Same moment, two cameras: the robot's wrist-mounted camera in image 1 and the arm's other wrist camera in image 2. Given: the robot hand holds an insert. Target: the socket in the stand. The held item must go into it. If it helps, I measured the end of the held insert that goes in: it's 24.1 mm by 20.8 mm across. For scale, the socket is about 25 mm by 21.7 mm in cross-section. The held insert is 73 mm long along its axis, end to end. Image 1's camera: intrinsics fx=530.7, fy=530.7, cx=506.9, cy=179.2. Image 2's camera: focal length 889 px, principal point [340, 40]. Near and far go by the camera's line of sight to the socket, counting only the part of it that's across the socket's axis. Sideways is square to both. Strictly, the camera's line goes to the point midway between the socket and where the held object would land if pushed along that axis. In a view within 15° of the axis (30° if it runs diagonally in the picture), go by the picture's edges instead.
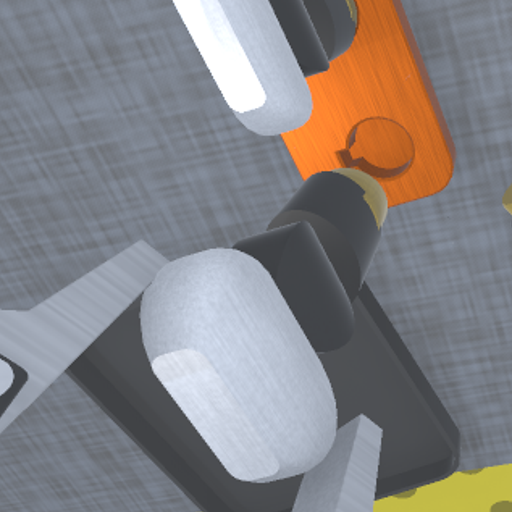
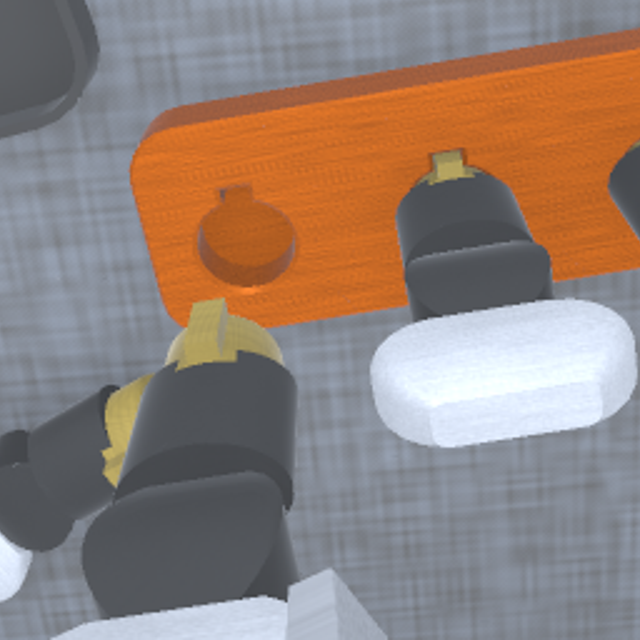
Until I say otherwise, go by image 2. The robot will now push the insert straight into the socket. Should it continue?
Yes. It's lined up and straight, so guide it straight in.
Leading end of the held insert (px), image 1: [350, 201]
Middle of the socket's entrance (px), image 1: [380, 150]
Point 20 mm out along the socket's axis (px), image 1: [366, 172]
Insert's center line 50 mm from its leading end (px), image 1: [279, 318]
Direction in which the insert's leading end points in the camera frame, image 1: [-0.01, -0.40, 0.92]
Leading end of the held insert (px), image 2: [225, 362]
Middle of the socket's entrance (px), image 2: [246, 247]
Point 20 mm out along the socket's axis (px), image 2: [237, 299]
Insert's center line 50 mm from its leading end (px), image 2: [184, 619]
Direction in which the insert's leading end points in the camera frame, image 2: [-0.02, -0.30, 0.95]
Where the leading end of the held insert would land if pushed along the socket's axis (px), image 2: [244, 247]
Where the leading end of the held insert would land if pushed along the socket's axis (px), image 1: [380, 151]
